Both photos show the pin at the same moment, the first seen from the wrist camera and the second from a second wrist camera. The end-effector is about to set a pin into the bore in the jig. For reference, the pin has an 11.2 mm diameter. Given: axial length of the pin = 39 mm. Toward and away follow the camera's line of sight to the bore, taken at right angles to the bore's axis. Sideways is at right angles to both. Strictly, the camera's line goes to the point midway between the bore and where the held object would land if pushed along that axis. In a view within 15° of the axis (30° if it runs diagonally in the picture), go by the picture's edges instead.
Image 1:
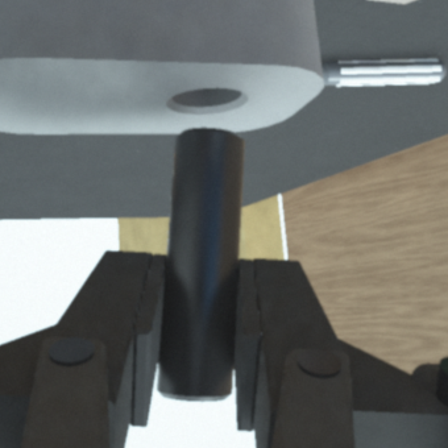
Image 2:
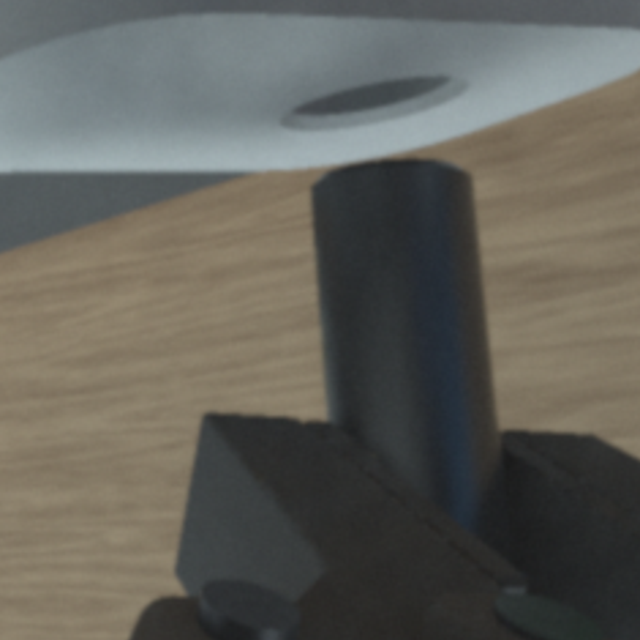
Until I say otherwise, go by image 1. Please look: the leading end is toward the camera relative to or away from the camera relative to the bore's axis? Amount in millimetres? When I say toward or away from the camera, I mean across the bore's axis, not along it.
0.0 mm
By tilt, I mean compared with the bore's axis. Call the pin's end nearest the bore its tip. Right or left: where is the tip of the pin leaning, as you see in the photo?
right
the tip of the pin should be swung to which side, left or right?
left
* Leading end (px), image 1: (210, 135)
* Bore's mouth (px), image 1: (207, 102)
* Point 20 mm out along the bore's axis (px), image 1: (217, 223)
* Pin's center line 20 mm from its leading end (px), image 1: (202, 261)
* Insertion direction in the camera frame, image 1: [-0.09, -0.97, 0.24]
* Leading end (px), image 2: (388, 174)
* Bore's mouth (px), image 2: (372, 105)
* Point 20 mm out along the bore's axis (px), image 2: (429, 358)
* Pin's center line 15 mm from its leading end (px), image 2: (405, 368)
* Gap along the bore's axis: 5.7 mm
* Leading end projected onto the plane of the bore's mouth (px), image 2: (372, 105)
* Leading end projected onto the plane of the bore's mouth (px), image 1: (208, 102)
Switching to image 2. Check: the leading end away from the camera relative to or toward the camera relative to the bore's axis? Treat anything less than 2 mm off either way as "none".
none
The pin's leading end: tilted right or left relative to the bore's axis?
Right
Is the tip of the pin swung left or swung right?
It's swung right.
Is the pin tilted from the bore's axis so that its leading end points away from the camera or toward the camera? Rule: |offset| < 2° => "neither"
Away
